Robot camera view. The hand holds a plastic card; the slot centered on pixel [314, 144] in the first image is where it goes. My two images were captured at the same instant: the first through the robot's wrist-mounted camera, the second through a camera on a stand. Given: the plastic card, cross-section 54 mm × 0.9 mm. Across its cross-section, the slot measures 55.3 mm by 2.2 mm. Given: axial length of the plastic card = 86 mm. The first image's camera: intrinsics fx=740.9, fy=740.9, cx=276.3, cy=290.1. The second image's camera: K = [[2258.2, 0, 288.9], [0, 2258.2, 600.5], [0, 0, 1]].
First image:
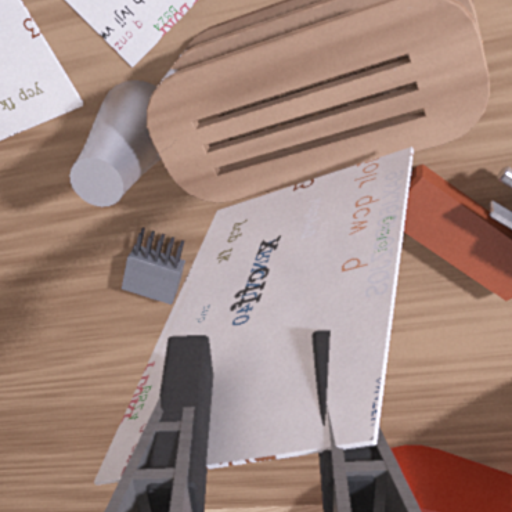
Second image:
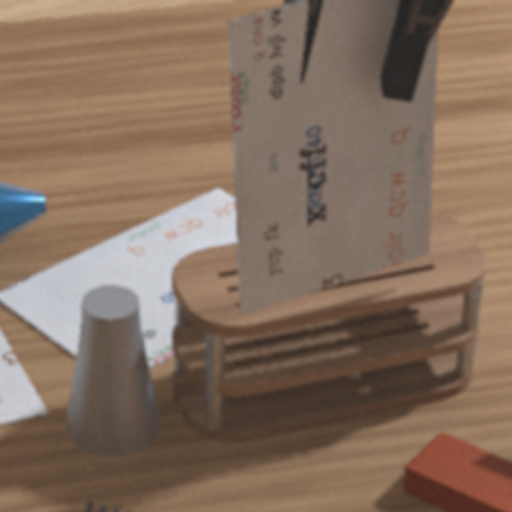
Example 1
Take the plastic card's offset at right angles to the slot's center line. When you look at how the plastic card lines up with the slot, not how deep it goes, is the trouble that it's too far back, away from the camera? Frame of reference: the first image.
Yes
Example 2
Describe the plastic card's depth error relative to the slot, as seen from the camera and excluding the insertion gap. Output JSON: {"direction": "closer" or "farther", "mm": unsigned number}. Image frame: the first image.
{"direction": "farther", "mm": 7.5}
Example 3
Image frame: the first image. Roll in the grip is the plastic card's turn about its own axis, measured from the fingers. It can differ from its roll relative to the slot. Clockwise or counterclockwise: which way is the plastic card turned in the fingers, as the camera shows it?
counterclockwise
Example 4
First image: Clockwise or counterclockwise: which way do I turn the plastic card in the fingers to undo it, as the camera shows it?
clockwise
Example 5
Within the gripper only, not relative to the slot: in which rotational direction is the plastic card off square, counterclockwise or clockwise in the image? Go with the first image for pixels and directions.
Counterclockwise
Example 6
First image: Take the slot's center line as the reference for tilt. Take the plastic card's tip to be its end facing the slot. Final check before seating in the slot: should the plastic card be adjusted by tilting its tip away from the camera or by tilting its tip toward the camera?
It should be adjusted by tilting its tip 4.8° away from the camera.
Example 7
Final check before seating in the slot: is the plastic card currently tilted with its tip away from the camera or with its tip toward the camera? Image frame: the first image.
It is tilted with its tip 4.8° toward the camera.
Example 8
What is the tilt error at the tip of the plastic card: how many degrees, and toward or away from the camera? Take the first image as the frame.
4.8° toward the camera
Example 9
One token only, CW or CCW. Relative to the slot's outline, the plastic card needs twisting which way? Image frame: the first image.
CW
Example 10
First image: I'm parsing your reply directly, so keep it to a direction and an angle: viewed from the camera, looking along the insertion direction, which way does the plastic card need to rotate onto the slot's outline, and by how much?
clockwise 5.3°
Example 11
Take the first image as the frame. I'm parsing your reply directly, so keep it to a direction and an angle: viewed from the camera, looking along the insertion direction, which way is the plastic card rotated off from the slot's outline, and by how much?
counterclockwise 5.3°
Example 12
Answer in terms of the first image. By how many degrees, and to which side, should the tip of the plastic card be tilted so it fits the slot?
2.0° to the left
